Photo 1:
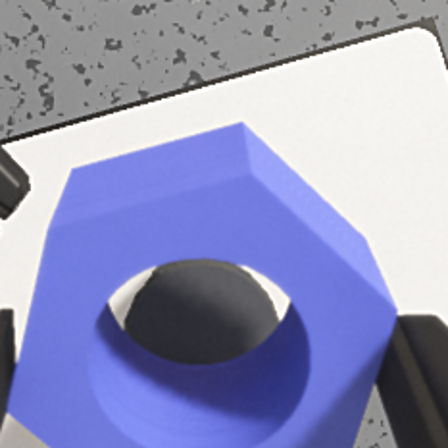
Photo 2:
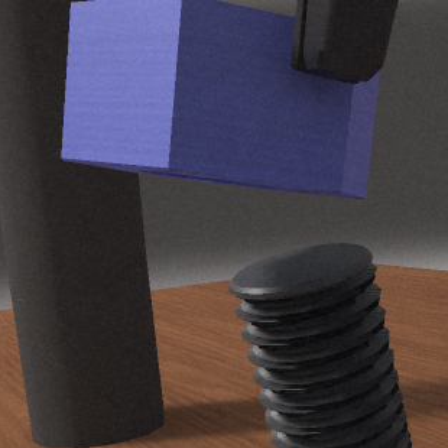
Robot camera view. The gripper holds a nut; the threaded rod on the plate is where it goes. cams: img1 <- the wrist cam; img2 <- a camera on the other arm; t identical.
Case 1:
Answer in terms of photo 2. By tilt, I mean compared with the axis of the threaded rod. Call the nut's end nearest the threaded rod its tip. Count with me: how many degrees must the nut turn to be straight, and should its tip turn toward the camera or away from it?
10 degrees, away from the camera.
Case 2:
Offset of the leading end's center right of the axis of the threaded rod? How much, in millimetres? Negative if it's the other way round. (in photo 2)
-8.0
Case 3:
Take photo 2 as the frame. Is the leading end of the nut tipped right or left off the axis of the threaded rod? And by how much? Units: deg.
Left, 20°
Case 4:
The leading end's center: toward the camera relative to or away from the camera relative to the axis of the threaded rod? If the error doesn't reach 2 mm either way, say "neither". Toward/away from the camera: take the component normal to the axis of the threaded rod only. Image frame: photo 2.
Toward
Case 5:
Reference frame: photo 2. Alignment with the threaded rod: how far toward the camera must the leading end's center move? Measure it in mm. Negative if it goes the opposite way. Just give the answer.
-5.0
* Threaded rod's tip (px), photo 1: (203, 340)
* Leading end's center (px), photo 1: (198, 280)
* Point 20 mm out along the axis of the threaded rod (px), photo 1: (206, 359)
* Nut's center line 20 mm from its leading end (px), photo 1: (199, 360)
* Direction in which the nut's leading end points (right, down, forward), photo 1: [0.00, -0.25, 0.97]
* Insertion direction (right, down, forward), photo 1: [-0.01, 0.13, 0.99]
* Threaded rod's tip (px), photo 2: (300, 264)
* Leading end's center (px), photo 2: (224, 181)
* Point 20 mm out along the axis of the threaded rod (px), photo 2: (269, 137)
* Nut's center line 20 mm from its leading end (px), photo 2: (237, 39)
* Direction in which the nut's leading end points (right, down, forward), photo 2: [-0.12, 0.98, 0.15]
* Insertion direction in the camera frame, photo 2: [0.19, 0.91, 0.36]
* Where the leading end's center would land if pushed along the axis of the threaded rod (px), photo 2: (251, 284)
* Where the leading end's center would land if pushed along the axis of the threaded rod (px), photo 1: (197, 274)
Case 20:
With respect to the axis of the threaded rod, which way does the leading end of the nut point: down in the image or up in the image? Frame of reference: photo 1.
Up
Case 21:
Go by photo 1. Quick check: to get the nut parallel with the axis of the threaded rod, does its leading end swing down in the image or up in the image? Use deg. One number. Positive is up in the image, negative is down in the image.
-22
